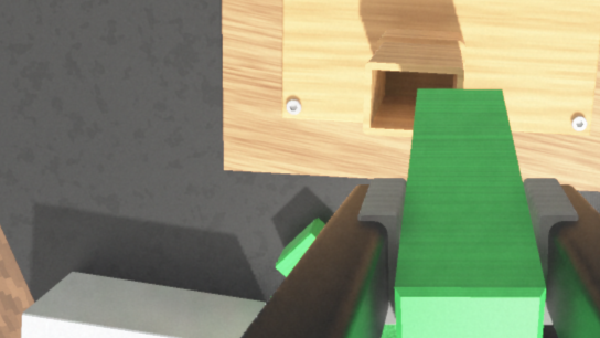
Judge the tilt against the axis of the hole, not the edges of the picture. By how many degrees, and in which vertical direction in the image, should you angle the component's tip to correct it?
11° down
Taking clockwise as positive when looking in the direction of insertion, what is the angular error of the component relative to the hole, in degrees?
-3°
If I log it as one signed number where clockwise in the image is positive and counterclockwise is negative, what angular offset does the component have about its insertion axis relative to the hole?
-3°
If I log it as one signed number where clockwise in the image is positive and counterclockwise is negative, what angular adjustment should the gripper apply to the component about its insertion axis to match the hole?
3°
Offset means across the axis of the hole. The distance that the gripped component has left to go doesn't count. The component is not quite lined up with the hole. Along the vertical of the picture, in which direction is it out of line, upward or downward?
Downward
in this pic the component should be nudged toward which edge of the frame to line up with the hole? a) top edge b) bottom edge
a
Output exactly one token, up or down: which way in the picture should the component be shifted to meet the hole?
up
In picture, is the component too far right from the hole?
Yes
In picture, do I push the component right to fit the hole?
No
